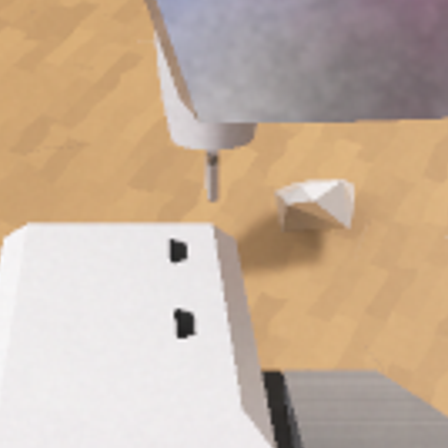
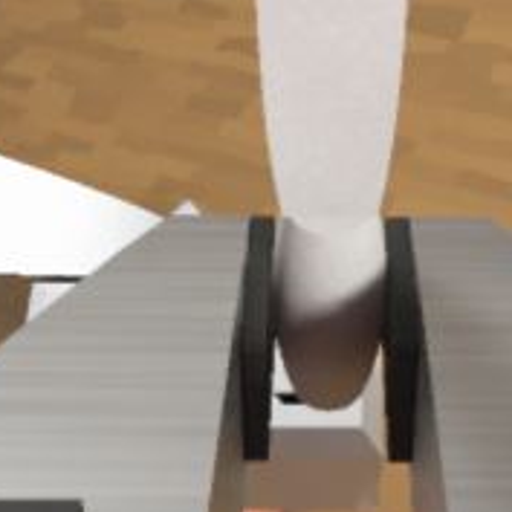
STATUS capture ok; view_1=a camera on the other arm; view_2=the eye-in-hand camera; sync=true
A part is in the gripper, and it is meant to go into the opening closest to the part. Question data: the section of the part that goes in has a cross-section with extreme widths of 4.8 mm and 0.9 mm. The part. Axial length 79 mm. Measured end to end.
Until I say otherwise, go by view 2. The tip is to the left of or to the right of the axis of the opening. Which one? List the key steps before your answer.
Tip at (328, 405), opening at (301, 398)
Gap along the axis ≈ 4.1 mm
Pushed straight in, it lands at (328, 424)
Its miss has a component of 27.1 px right
Scale that way ≈ 9.66 px/mm
Offset = 27.1 / 9.66 = 2.8 mm
Answer: right
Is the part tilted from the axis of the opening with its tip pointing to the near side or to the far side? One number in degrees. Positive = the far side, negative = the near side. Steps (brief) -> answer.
Tip at (328, 405)
50 mm back along its center line: (331, 53)
If it were straight, that would be at (334, 66)
The difference has a component of 13.2 px to the far side
At about 10.57 px/mm, that's 13.2 / 10.57 = 1.2 mm
Its rear end leans asin(1.2 / 50) = 1° that way, so its tip points to the near side
Answer: -1
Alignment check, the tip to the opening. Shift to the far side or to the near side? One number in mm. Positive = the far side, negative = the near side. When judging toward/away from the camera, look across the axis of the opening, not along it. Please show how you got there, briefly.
View 2: tip at (328, 405), opening at (301, 398)
View 1: tip at (212, 193), opening at (178, 250)
Let g be the gap along the axis, d the offset away from view 2's camera, and s the offset to the right in view 2
s ≈ 2.8 mm
In view 2 it looks -0.8 mm out along the axis: 0.47 g + 0.88 d - 0.02 s = -0.8
In view 1 it looks 4.9 mm out along the axis: 0.93 g - 0.02 d + 0.37 s = 4.9
Solving: g = 4.1 mm, d = -3.0 mm
Answer: 3.0
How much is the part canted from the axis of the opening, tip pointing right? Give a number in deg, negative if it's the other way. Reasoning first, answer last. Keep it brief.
Tip at (328, 405)
50 mm back along its center line: (331, 53)
If it were straight, that would be at (334, 66)
The difference has a component of 3.1 px left
At about 14.36 px/mm, that's 3.1 / 14.36 = 0.2 mm
Its rear end leans asin(0.2 / 50) = 0° that way
Answer: 0
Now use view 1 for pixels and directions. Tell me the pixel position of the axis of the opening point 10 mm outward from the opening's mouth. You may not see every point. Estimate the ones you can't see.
(180, 137)
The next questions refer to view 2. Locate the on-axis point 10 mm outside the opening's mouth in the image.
(300, 350)
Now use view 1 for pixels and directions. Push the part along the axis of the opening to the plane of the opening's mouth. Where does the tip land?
(211, 238)
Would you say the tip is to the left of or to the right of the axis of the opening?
right
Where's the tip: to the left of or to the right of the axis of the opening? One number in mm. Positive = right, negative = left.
2.8
